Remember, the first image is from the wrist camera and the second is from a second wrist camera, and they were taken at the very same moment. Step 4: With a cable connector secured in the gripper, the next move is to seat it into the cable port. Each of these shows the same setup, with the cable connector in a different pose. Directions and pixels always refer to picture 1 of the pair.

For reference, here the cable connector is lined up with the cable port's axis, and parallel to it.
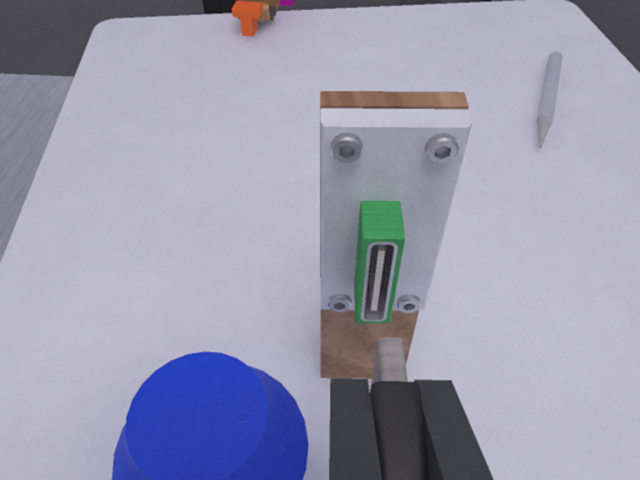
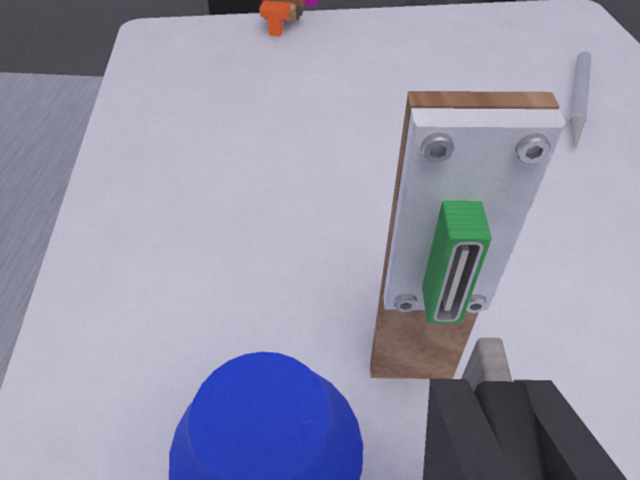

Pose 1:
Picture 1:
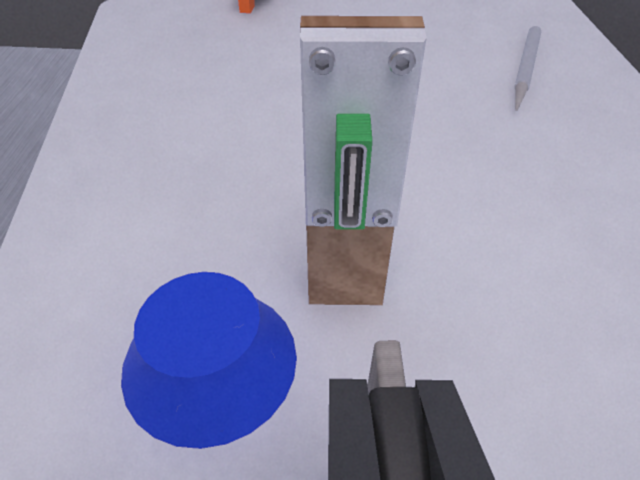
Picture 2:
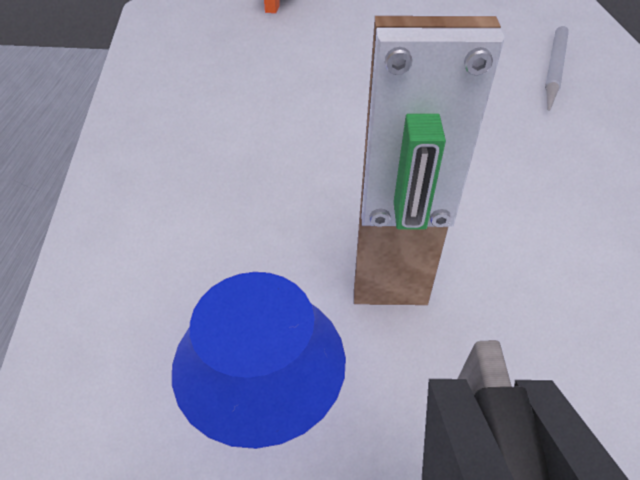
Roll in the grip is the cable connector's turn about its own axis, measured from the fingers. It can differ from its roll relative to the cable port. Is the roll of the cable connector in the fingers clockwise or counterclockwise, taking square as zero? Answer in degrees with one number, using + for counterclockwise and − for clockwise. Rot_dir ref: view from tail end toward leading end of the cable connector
0

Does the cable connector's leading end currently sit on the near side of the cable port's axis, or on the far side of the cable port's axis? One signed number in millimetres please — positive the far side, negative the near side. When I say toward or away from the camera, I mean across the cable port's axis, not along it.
1

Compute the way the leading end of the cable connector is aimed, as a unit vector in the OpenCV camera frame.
[-0.03, -0.79, 0.62]

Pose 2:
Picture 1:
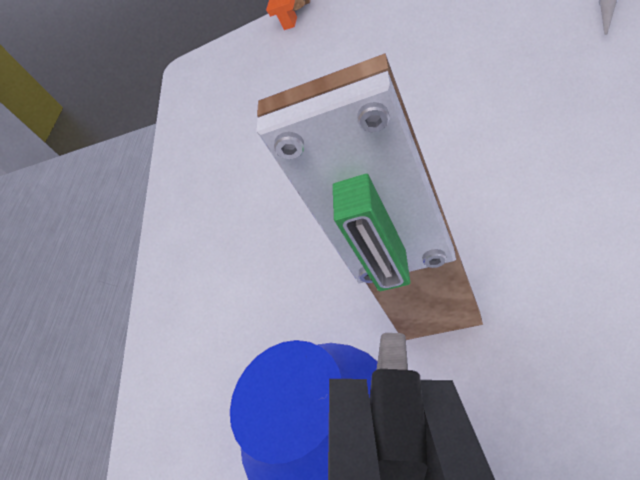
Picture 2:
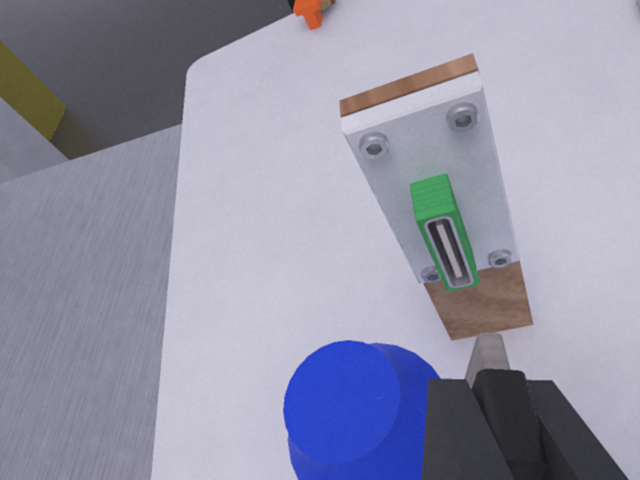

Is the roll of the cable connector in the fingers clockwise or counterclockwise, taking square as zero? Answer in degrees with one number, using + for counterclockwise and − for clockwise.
0

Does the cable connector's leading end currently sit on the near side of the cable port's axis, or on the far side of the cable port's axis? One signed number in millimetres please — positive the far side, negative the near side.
0

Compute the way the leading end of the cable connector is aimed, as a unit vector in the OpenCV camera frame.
[0.06, -0.64, 0.77]
